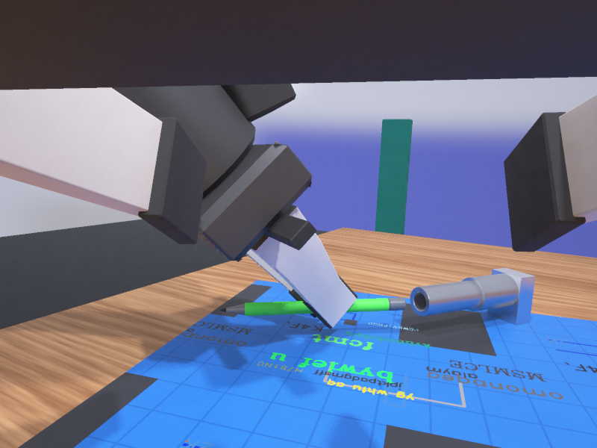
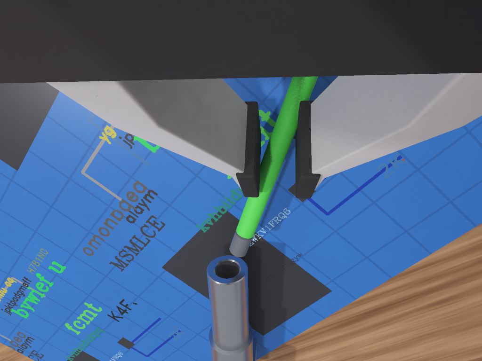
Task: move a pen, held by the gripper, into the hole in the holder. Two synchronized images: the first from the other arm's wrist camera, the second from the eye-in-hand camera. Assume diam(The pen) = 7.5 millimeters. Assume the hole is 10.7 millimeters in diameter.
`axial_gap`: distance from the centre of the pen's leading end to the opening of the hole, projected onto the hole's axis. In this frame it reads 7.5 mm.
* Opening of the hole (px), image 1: (419, 301)
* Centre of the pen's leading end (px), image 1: (404, 303)
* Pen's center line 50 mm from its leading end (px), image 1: (323, 306)
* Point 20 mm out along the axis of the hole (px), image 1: (392, 305)
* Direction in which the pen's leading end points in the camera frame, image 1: [0.99, -0.01, 0.13]
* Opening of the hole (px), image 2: (227, 268)
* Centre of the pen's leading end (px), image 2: (237, 252)
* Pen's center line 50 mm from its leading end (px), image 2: (277, 147)
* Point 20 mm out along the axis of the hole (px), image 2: (225, 230)
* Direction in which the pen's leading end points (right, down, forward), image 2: [-0.29, 0.85, 0.45]
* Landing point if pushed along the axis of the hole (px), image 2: (237, 265)
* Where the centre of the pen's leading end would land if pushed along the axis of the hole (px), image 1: (414, 302)

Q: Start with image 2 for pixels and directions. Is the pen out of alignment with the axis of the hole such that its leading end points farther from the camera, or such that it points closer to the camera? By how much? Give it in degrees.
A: Farther, 1.3°

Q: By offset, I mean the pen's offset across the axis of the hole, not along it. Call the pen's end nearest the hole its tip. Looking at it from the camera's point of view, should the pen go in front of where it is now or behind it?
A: front

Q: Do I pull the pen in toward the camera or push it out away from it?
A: Pull it in toward the camera, 1 mm.

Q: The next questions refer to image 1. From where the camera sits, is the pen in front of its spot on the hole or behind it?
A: behind

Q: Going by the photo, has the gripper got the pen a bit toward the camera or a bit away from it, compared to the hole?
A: A bit away from the camera, 5 mm.

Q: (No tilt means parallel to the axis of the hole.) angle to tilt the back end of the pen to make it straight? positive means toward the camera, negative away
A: +17.4°
